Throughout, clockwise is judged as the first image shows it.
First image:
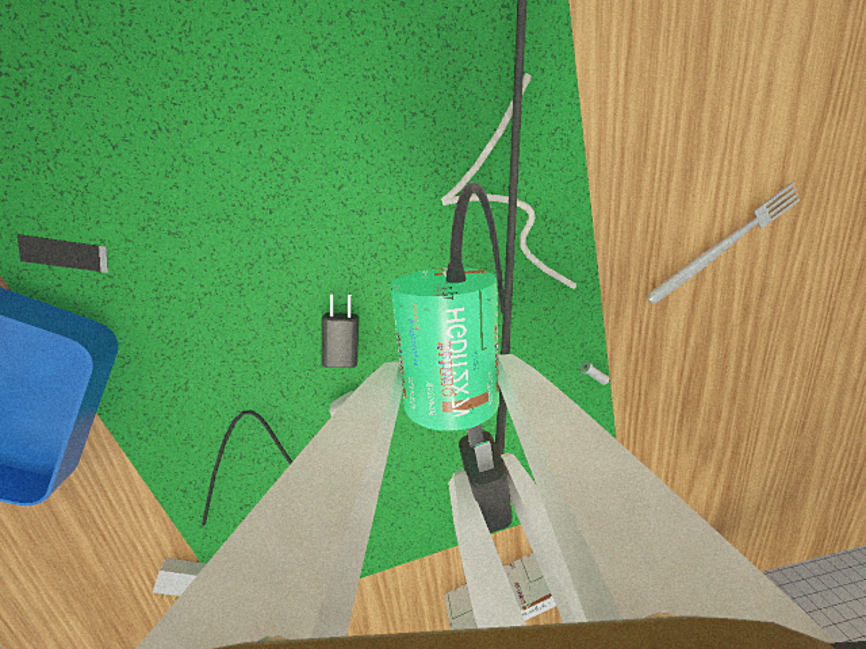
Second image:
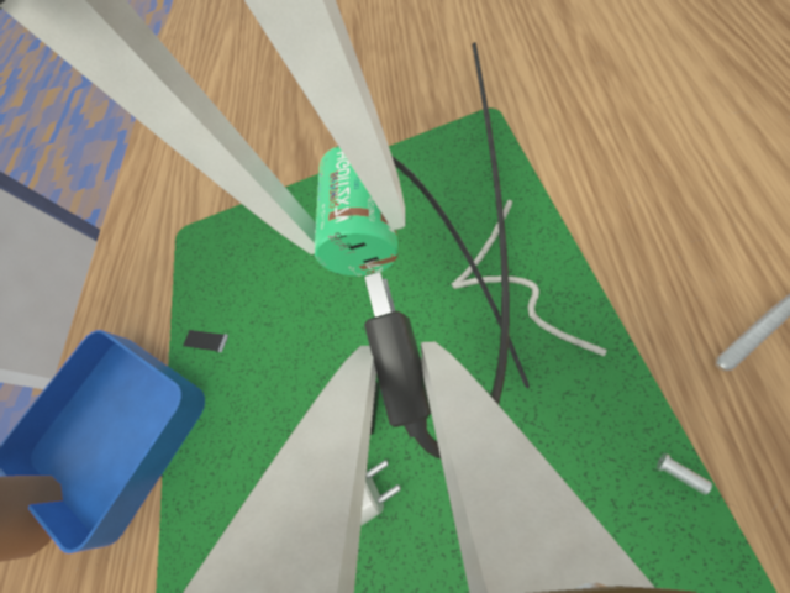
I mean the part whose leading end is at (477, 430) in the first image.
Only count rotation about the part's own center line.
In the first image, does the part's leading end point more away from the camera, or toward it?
Toward
